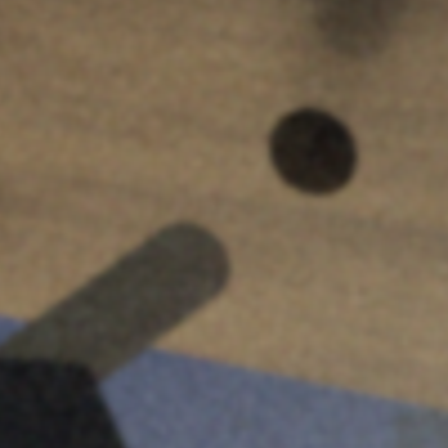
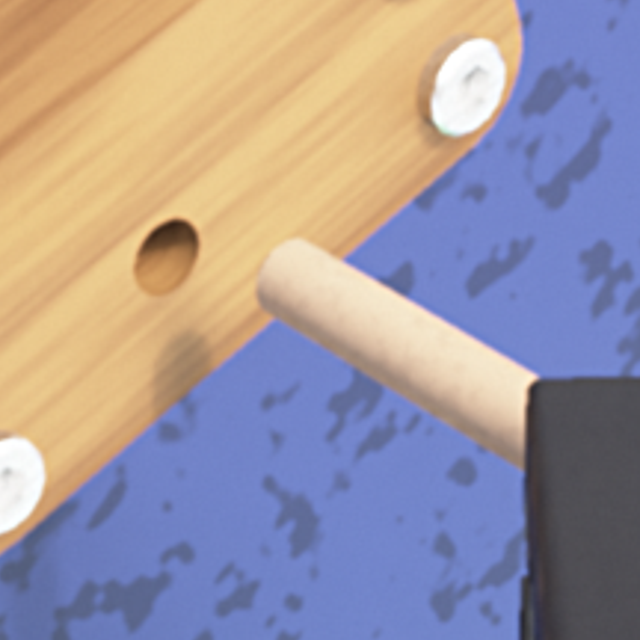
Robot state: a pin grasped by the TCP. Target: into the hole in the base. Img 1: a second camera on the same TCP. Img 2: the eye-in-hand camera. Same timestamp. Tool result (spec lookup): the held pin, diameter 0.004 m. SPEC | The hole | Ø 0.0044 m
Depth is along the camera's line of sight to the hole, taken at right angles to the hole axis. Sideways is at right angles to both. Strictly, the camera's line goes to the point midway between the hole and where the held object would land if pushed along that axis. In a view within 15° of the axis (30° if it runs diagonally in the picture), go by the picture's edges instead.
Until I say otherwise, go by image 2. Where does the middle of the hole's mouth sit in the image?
[166, 257]
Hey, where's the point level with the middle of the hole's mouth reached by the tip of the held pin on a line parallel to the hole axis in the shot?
[172, 208]
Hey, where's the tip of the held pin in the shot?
[280, 273]
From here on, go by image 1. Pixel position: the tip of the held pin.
[194, 259]
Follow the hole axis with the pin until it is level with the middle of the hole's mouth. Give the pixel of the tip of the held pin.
[282, 195]
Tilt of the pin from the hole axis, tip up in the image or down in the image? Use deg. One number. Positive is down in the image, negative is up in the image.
0
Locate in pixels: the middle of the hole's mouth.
[312, 152]
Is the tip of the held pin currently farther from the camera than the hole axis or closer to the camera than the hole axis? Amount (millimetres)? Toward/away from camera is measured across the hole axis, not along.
2.7 mm farther
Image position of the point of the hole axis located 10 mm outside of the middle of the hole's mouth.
[206, 227]
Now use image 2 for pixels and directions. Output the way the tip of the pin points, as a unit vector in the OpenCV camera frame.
[-0.67, -0.47, 0.57]
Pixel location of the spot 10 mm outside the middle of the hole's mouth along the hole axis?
[293, 336]
